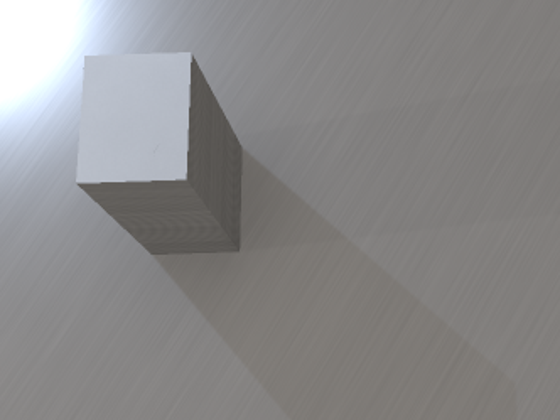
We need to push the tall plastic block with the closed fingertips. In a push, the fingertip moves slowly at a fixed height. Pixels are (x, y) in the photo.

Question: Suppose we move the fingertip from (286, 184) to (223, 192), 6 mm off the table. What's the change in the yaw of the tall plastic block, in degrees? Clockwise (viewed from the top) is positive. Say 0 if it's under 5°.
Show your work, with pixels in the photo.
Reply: In the photo, it goes mostly left.
The center of mass is at (169, 163). Projected to the push's height, it's at (194, 196).
The push's line passes through the center of mass.
Pushing left, through the center of mass, slides it with almost no turn.
Answer: 0
